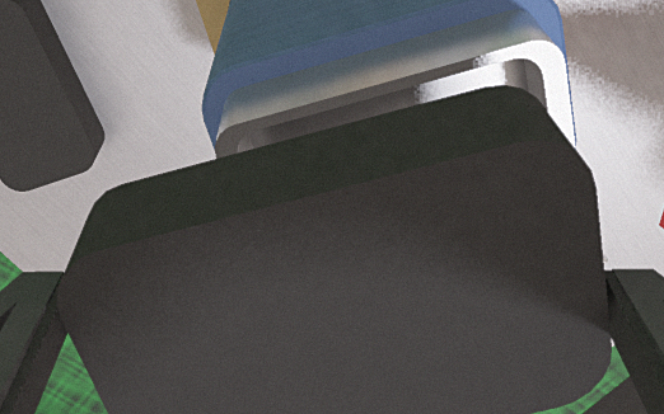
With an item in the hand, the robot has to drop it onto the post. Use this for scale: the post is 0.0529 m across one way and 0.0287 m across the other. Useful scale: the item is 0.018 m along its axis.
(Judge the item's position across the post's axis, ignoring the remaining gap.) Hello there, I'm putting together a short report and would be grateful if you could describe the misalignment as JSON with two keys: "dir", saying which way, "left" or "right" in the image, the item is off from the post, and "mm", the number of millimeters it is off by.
{"dir": "left", "mm": 11}
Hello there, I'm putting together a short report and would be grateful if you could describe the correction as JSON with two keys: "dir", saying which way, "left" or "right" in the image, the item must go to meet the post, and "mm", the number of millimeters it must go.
{"dir": "right", "mm": 11}
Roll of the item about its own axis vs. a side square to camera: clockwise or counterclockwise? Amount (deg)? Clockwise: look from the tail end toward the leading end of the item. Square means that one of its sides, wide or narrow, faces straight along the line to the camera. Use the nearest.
Counterclockwise, 9°
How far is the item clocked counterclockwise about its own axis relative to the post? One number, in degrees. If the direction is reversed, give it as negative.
-1
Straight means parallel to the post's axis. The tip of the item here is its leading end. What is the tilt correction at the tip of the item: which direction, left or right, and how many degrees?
Right, 2°
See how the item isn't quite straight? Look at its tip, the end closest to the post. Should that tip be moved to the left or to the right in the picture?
Right
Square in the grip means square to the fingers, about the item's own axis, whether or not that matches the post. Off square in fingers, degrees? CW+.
-14°
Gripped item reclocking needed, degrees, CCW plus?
-14°
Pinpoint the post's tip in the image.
(399, 172)
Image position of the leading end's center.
(333, 259)
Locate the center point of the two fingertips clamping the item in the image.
(334, 287)
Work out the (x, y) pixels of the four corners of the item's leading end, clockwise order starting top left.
(68, 197), (545, 69), (574, 315), (164, 409)
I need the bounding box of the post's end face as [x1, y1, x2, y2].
[206, 32, 583, 289]
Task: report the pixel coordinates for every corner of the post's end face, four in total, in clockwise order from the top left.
(206, 132), (561, 32), (583, 210), (263, 289)
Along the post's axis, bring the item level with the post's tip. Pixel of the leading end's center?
(329, 172)
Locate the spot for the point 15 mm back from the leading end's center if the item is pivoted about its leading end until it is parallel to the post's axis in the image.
(335, 323)
